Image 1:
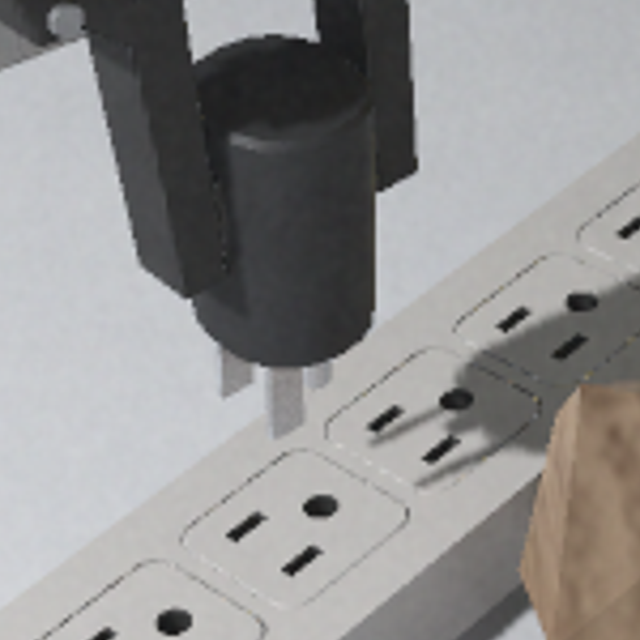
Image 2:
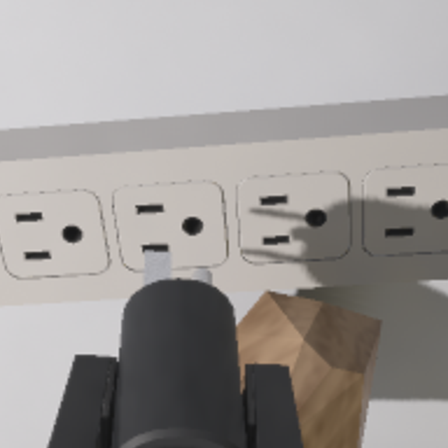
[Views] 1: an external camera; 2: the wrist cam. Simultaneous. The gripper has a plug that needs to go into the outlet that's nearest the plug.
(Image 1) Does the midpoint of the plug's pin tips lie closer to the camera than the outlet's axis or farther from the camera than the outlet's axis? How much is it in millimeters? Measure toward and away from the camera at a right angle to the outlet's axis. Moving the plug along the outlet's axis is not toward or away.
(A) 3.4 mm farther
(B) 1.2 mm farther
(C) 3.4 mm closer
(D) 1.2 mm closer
A

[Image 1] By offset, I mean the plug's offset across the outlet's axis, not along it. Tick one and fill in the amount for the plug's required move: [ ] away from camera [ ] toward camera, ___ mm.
Toward camera, 3.4 mm

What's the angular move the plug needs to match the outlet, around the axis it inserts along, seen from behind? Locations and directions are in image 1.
8 degrees counterclockwise

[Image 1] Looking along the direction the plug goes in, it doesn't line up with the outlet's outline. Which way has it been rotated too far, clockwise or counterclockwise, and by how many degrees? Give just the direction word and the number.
clockwise 8

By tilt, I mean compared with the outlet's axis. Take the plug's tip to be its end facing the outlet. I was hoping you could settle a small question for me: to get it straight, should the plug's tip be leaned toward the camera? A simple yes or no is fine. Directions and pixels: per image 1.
Yes

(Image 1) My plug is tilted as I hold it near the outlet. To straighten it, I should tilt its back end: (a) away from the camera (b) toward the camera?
a

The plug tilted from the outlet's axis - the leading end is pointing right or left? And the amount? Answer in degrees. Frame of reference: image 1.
4° left

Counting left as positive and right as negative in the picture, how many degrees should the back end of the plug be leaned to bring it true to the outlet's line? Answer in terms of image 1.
4°
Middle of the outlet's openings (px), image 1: [296, 526]
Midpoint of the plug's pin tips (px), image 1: [286, 397]
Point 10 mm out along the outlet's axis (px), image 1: [289, 480]
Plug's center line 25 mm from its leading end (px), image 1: [282, 275]
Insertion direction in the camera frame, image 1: [0.06, 0.78, 0.63]
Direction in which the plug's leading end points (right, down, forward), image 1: [-0.01, 0.76, 0.65]
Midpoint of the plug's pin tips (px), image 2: [178, 273]
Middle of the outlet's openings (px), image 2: [171, 227]
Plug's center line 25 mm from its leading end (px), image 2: [178, 346]
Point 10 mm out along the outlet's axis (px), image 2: [169, 247]
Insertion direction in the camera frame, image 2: [0.04, -0.47, 0.88]
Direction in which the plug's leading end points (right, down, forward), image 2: [-0.01, -0.53, 0.85]
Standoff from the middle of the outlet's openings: 24.6 mm
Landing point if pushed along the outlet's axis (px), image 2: [182, 221]
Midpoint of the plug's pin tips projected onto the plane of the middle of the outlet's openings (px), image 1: [301, 510]

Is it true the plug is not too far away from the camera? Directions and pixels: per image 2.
Yes

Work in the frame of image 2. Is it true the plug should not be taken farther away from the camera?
No
